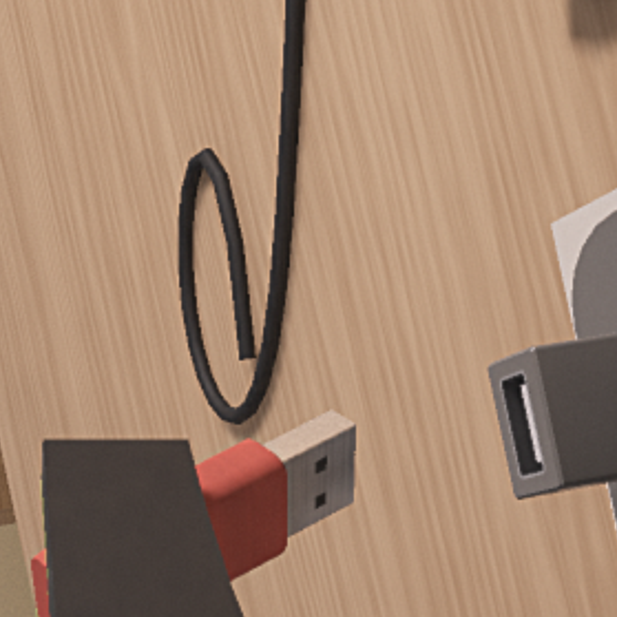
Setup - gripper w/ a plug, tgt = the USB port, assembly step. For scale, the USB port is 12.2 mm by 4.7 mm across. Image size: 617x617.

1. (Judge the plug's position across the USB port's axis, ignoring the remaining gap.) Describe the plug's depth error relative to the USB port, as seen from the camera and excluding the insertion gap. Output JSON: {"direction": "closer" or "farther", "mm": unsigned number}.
{"direction": "farther", "mm": 5.6}

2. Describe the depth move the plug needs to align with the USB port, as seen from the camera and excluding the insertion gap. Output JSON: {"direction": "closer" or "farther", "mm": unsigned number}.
{"direction": "closer", "mm": 5.6}

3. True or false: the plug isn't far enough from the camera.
False

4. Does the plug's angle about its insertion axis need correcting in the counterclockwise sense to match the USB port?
Yes.

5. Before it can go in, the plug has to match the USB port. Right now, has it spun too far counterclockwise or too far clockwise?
clockwise

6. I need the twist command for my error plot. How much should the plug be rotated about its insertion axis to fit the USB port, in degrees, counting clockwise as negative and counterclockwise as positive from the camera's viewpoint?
40.3°

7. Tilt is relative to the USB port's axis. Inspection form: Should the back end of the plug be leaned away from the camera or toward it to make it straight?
The back end should be leaned 6.3° away from the camera.

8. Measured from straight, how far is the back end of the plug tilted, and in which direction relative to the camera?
6.3°, toward the camera

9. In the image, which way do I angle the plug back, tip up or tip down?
Tip down

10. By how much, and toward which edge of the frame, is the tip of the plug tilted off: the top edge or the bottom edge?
15.1° toward the top edge
